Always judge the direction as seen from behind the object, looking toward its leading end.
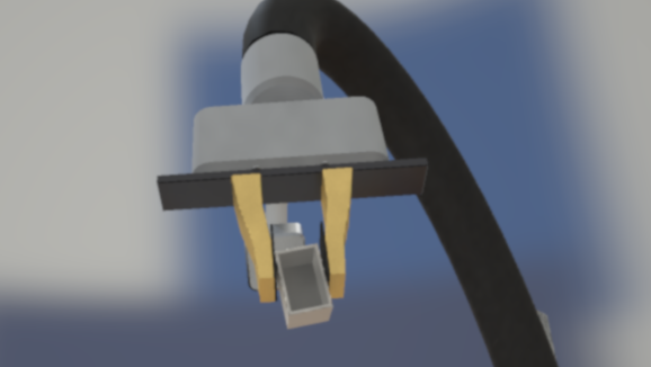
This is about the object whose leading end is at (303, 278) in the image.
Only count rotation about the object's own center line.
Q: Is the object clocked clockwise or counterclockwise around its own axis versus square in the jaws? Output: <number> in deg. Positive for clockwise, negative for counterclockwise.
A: 9
